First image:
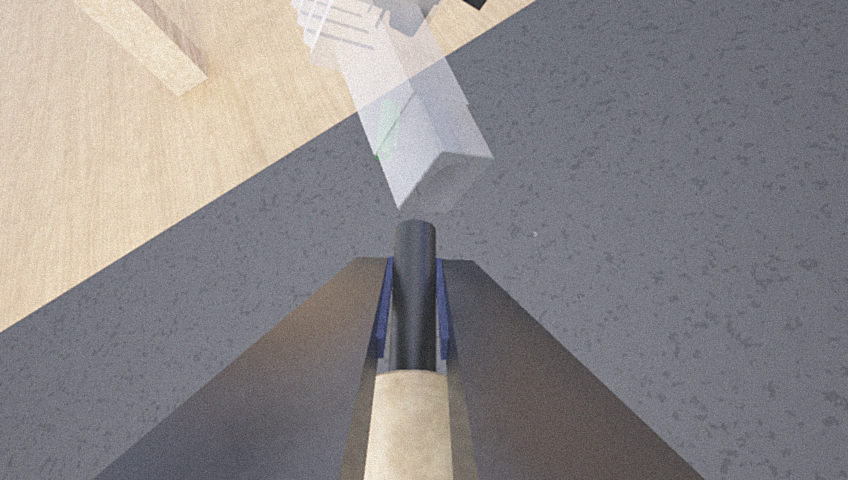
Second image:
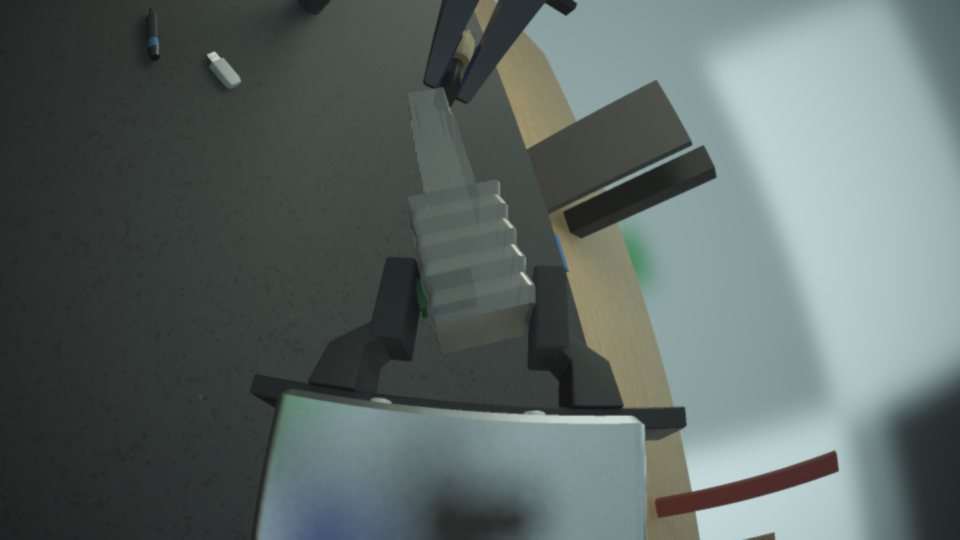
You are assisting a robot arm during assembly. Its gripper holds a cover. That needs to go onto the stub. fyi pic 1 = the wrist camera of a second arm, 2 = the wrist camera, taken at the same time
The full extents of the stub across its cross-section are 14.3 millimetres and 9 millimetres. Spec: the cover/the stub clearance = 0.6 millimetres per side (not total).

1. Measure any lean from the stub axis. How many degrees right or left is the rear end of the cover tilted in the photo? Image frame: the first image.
19° left.
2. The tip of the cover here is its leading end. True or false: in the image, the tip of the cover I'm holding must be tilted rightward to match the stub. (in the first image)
False
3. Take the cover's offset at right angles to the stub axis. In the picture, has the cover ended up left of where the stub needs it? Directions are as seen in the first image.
No
